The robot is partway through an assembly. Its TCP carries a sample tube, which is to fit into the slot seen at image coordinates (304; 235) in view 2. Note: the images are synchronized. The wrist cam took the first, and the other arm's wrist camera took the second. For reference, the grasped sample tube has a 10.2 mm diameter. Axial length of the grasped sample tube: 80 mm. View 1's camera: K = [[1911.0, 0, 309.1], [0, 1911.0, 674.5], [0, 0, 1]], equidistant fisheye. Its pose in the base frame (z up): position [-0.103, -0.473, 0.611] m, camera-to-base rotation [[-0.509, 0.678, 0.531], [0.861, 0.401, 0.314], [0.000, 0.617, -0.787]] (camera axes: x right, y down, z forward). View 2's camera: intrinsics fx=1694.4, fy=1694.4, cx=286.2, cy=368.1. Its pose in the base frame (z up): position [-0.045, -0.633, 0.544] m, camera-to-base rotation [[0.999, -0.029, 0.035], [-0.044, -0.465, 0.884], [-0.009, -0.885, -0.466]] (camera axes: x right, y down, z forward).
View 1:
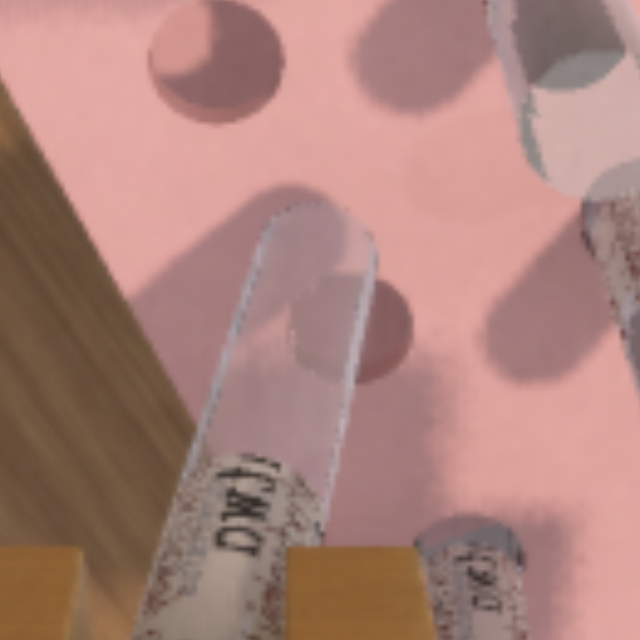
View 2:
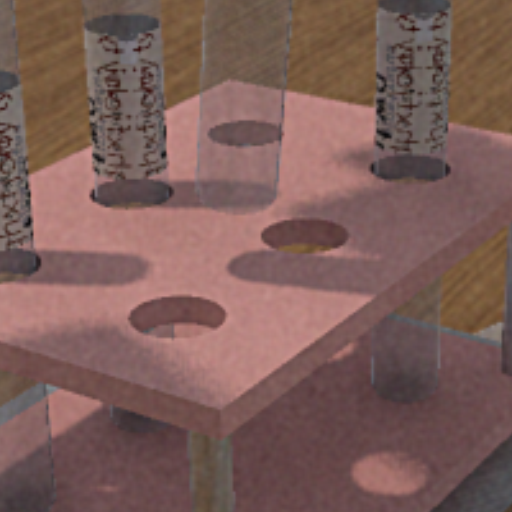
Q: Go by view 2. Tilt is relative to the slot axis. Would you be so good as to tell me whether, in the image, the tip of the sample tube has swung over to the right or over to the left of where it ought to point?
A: It has swung 4.7° over to the left.
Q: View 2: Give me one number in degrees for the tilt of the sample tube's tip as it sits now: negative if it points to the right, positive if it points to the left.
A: +4.7°
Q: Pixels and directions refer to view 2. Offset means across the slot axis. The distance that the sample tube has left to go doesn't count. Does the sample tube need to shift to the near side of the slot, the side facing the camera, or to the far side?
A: far
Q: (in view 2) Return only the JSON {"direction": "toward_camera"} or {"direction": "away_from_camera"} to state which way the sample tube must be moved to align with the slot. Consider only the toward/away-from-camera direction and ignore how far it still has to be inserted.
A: {"direction": "away_from_camera"}
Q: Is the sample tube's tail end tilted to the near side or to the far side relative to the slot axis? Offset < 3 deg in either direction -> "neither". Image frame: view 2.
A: Near side
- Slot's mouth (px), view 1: [350, 329]
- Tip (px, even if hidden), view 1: [319, 252]
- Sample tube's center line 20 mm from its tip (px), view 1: [287, 369]
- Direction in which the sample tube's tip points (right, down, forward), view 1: [0.12, -0.63, 0.77]
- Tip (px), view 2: [236, 197]
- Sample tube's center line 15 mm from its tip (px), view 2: [243, 85]
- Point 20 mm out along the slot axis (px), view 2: [304, 89]
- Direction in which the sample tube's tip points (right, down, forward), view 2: [-0.07, 0.84, 0.54]
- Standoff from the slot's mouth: 9.1 mm
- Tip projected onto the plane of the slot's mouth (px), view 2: [237, 264]
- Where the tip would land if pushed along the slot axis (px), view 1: [318, 207]
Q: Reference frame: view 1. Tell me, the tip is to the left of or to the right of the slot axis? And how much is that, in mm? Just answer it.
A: 2.6 mm left
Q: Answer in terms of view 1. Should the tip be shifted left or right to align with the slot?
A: Right
